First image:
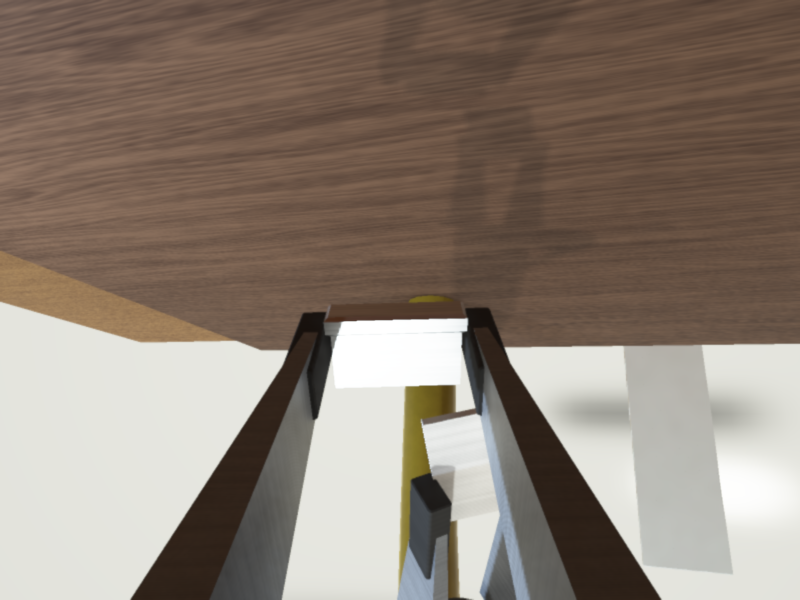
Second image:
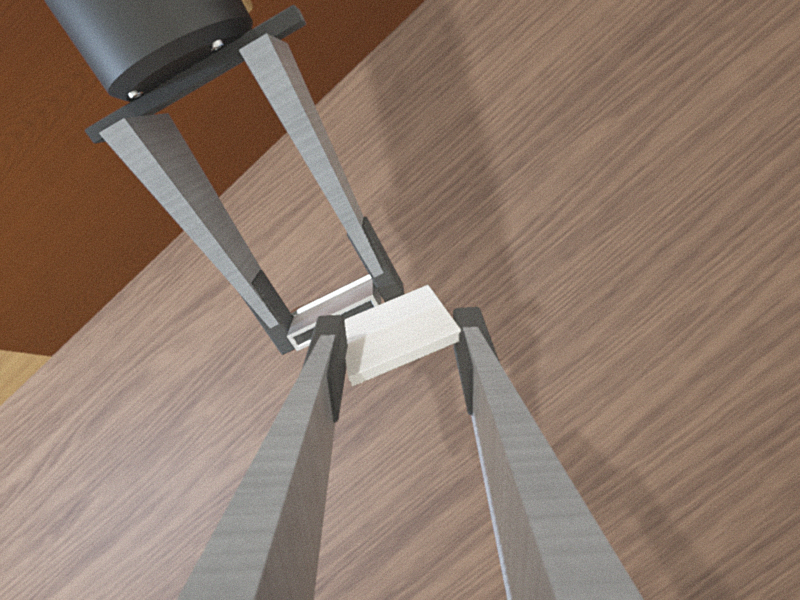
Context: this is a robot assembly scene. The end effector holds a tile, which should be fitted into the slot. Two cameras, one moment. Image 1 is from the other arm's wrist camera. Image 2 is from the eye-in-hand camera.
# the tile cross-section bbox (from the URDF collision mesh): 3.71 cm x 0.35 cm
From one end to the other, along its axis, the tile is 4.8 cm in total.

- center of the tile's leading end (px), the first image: x=473, y=411
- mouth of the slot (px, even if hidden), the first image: x=397, y=378
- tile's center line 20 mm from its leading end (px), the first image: x=479, y=455
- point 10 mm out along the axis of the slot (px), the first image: x=398, y=402
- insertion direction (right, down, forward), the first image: [-0.03, -0.90, -0.44]
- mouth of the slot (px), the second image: x=333, y=323
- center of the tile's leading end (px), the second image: x=386, y=307
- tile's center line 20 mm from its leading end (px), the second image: x=393, y=325
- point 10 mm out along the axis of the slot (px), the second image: x=331, y=334
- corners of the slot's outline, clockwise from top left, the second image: x=292, y=337, x=370, y=300, x=375, y=309, x=298, y=346
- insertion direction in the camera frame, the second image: [-0.04, -0.40, 0.91]
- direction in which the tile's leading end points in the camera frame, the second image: [-0.16, -0.31, 0.94]
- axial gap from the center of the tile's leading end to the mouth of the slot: 13.3 mm
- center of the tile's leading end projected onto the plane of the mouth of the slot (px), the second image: x=385, y=293
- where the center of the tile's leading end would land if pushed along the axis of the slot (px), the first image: x=474, y=380
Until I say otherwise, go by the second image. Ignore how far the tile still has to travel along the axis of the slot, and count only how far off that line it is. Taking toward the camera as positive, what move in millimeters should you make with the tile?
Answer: -15.9 mm
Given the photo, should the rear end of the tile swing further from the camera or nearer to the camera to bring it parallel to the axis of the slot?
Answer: further
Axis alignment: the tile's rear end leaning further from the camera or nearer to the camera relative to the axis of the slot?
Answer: nearer
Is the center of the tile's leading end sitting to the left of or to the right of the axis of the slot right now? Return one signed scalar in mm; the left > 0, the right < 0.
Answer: -20.9
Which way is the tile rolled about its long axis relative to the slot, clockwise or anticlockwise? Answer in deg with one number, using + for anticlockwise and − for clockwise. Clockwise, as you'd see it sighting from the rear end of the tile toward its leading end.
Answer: -6
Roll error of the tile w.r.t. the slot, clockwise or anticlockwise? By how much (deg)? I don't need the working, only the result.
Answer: 6 degrees clockwise
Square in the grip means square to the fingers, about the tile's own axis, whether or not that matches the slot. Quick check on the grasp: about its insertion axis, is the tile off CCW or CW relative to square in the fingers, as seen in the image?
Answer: CCW
